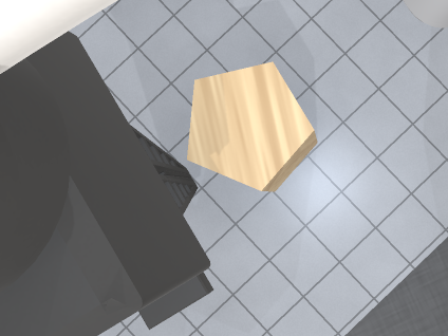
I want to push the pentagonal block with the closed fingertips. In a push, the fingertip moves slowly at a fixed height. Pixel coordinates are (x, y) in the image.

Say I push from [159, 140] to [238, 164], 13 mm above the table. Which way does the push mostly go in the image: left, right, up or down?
right

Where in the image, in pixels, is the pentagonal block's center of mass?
[255, 131]

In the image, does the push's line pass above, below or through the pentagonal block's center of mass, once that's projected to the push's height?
Below it

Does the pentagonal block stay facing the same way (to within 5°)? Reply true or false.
false
